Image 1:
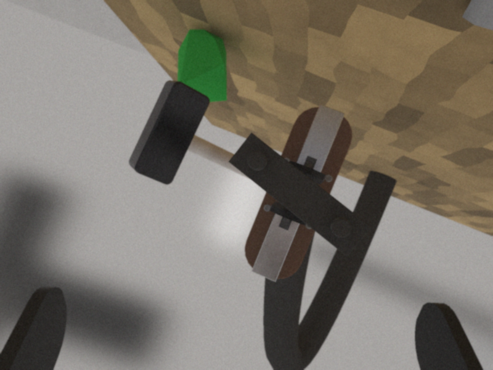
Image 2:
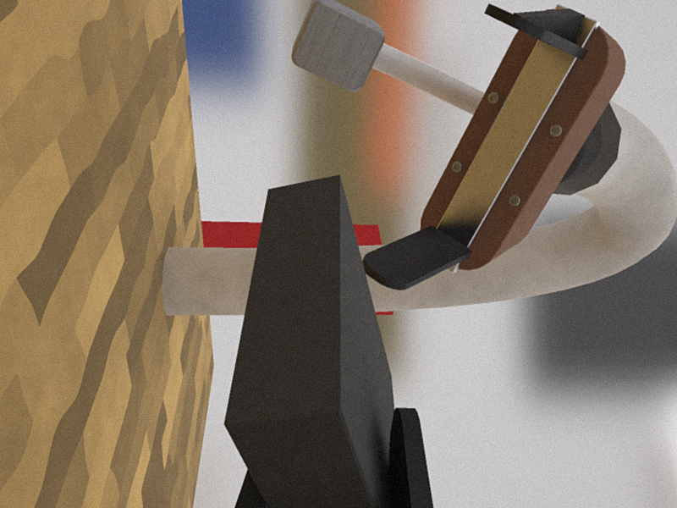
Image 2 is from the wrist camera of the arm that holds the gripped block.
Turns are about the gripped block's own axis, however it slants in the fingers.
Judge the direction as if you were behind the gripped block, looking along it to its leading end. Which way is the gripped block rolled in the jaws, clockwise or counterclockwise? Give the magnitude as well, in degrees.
16 deg counterclockwise
